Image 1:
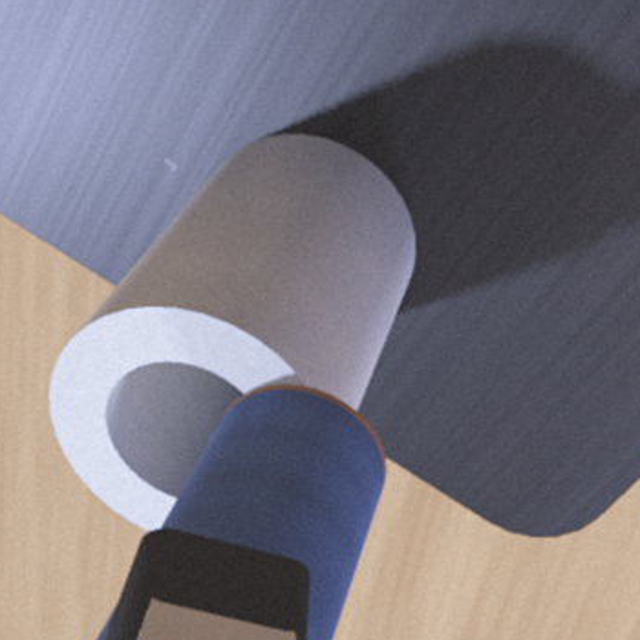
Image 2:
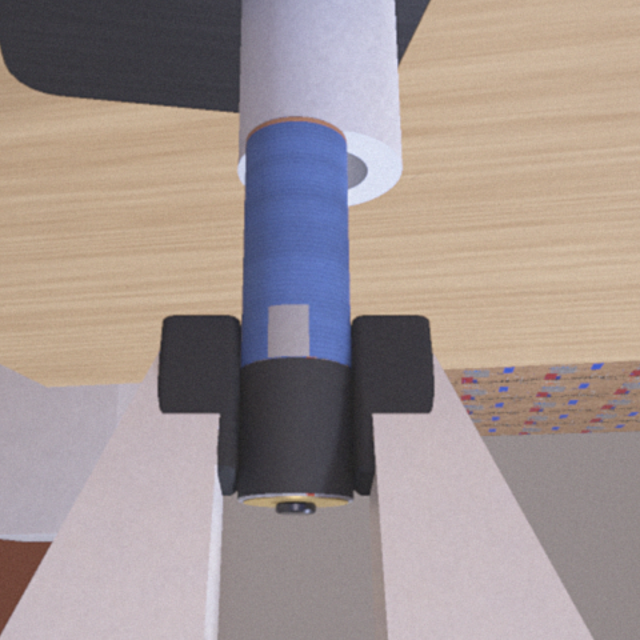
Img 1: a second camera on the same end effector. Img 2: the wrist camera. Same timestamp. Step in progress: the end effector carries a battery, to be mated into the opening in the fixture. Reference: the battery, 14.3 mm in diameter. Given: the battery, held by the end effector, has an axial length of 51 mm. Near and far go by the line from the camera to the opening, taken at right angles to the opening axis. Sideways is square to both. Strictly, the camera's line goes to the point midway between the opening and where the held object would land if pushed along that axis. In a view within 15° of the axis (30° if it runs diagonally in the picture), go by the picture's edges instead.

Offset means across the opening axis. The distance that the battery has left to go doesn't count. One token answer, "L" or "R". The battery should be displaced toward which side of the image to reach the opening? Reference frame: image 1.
L
